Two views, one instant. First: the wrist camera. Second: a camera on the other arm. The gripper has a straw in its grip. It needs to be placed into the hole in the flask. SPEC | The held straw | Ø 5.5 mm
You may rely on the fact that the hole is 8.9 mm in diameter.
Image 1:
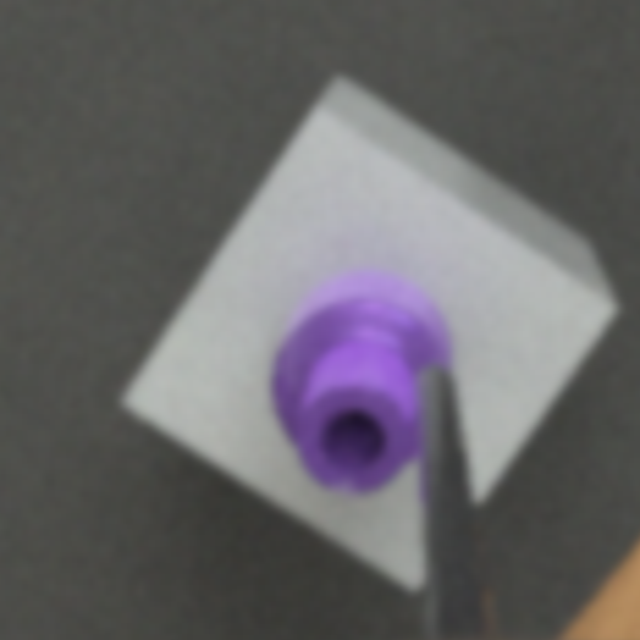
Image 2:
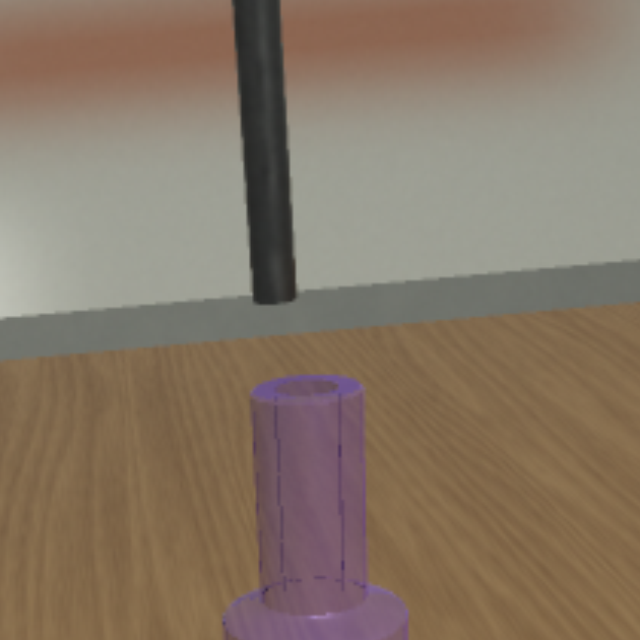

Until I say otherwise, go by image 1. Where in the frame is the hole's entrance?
(353, 440)

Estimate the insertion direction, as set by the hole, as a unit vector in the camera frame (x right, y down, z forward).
[0.02, -0.37, 0.93]

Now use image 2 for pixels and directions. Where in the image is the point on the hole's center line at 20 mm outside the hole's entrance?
(301, 239)

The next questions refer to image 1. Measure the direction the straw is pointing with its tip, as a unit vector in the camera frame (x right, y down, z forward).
[-0.01, -0.36, 0.93]

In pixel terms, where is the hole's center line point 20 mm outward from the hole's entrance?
(347, 476)

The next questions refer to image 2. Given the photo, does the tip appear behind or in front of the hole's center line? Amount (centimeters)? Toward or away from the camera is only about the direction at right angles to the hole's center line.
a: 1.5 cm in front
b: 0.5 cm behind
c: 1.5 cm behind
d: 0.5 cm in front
a

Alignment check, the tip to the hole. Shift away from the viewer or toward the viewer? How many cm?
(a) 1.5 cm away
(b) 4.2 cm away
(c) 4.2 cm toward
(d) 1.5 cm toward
a

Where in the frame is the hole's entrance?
(306, 387)

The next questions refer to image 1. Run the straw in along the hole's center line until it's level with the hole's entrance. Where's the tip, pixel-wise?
(435, 363)

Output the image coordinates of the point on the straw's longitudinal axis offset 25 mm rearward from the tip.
(440, 429)

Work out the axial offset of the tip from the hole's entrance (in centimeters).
1.5

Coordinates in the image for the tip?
(435, 386)

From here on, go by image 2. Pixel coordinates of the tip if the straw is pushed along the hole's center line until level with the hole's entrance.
(280, 418)

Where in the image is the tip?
(274, 299)
